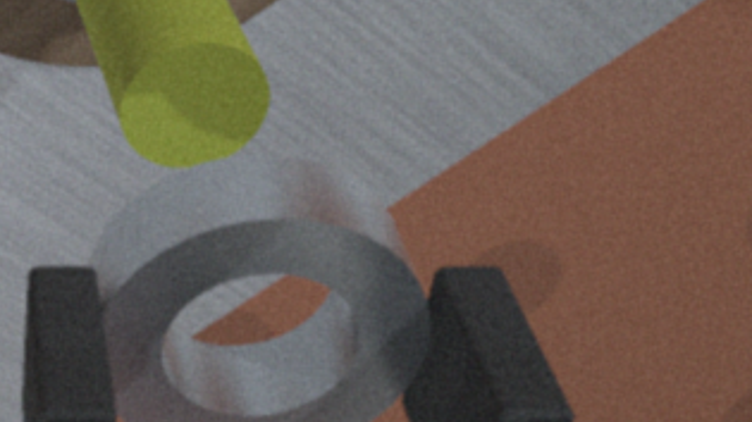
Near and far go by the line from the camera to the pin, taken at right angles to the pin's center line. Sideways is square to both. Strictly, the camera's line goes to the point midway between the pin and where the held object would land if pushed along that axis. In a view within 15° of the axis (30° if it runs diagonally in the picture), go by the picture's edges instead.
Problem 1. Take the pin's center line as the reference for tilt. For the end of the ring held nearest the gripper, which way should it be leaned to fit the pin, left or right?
right
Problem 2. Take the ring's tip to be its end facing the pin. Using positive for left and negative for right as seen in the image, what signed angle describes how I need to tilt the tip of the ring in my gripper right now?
5°
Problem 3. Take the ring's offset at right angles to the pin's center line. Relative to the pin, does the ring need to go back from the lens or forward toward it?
Forward toward the lens, 2 mm.
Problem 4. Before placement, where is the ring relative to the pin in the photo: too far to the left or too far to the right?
It's too far to the left.
